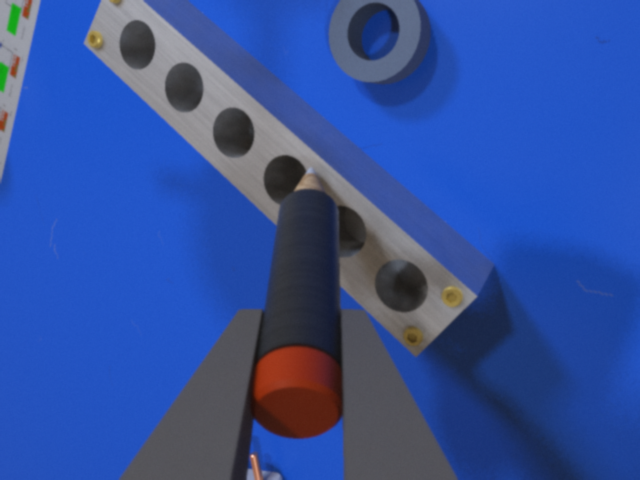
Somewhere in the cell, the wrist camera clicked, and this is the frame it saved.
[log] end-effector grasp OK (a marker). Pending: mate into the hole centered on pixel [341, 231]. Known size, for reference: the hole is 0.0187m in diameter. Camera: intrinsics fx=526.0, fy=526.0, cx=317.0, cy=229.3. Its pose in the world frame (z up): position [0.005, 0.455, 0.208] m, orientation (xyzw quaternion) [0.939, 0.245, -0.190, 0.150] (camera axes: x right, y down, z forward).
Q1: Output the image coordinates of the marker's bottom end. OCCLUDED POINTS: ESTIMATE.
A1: (311, 169)
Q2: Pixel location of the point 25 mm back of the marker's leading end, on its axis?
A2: (308, 208)
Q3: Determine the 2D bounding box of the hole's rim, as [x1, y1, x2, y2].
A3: [317, 205, 366, 257]
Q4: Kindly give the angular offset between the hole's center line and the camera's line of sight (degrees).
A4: 25.7
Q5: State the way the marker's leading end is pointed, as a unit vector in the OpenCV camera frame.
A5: [0.02, -0.57, 0.82]
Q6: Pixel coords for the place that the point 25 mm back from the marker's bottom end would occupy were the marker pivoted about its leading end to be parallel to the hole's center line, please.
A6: (275, 177)
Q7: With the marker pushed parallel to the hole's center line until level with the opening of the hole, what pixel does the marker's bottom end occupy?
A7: (314, 169)
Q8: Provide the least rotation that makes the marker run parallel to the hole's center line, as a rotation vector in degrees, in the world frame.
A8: [-11, -31, 0]
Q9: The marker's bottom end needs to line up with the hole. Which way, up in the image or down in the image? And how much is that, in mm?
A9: 23.8 mm down
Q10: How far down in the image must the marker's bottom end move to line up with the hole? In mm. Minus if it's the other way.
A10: +23.8
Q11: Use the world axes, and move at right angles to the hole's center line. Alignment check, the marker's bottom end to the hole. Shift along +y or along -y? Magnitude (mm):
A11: 14.7 mm -y
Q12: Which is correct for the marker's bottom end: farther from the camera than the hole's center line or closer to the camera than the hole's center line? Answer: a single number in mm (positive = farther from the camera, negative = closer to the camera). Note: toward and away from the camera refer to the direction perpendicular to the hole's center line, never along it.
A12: +2.0
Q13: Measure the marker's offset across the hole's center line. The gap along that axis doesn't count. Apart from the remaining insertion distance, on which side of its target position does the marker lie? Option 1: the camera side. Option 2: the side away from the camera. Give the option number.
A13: 2
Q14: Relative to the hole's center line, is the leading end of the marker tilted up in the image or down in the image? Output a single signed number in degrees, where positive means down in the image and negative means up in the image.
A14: -29.8
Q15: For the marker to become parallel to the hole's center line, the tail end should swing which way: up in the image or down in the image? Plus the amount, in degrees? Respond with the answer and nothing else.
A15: 29.8° up
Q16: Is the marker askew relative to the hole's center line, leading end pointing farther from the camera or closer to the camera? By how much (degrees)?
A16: 14.5° farther
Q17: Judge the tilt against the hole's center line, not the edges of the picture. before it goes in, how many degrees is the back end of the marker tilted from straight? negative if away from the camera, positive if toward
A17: +14.5°
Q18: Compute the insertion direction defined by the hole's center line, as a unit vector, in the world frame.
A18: [0.00, 0.00, -1.00]
